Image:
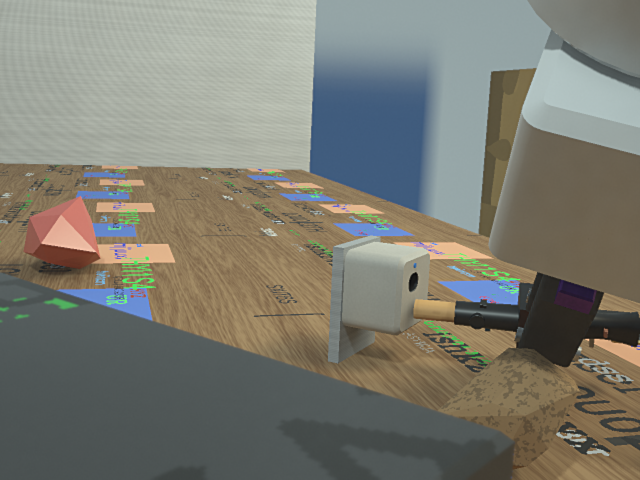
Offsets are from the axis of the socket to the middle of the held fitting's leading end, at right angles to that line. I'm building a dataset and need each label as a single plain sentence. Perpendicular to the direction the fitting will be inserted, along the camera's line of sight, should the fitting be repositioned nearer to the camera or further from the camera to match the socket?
It should be repositioned nearer to the camera.

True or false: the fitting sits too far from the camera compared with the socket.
True

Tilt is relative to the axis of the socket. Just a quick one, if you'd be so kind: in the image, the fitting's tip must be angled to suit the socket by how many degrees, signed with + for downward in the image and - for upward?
-4°

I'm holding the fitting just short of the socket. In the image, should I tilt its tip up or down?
Up

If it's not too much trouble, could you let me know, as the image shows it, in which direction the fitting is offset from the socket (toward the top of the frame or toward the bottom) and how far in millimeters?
Toward the bottom of the frame, 9.8 mm

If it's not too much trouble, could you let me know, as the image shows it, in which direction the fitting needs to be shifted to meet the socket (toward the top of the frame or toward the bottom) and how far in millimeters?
Toward the top of the frame, 9.8 mm

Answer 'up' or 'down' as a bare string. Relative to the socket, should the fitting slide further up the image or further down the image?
up

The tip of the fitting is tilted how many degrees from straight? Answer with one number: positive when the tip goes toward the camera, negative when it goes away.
+15°
